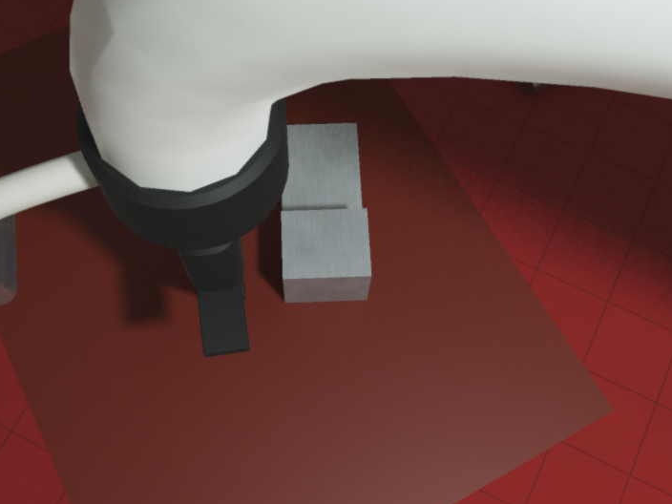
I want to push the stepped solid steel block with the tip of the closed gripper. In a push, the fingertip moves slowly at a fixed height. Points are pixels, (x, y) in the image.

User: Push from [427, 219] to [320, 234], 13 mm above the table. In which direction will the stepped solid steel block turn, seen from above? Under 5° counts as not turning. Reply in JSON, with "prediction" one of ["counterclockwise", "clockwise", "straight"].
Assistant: {"prediction": "straight"}
